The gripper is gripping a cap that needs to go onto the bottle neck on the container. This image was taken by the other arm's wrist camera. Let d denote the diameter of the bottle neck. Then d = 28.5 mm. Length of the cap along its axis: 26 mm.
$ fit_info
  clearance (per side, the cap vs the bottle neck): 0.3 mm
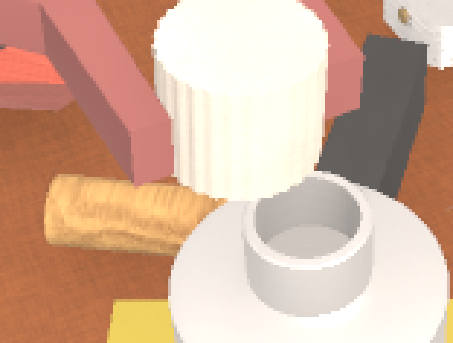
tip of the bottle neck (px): [307, 216]
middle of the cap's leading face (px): [240, 142]
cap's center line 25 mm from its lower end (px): [241, 45]
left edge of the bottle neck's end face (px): [244, 221]
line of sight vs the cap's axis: 46 degrees
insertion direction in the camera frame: [-0.03, 0.73, 0.68]
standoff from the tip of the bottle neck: 27 mm
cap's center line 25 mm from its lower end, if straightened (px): [232, 47]
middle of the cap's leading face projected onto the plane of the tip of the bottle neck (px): [248, 231]
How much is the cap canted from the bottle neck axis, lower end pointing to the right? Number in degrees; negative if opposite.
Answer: -4
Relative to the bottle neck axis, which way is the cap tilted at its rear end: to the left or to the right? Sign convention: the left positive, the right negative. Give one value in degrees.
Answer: -4
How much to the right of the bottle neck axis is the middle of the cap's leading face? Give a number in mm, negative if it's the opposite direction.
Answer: -13
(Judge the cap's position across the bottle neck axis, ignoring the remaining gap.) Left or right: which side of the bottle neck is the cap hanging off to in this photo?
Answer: left
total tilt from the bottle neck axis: 4 degrees
